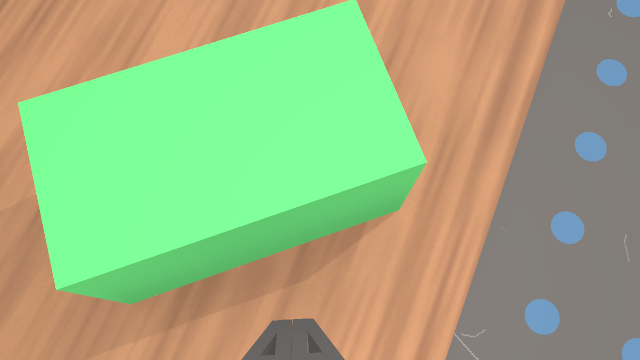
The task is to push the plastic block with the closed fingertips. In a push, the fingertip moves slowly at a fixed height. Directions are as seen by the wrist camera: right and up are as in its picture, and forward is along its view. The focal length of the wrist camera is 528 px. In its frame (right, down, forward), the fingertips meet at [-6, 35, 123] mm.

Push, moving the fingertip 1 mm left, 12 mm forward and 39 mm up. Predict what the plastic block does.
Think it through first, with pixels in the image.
The push goes from [293, 332] to [293, 165].
In the image, it goes mostly up.
The center of mass is at [234, 163]. Projected to the push's height, it's at [227, 149].
The push's line passes right of the center of mass.
Pushing up, right of the center of mass, turns it counterclockwise.
Answer: It slides, and turns counterclockwise by about 15° (seen from above).

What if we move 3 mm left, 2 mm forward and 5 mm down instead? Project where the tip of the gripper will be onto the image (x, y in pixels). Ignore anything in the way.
[283, 349]
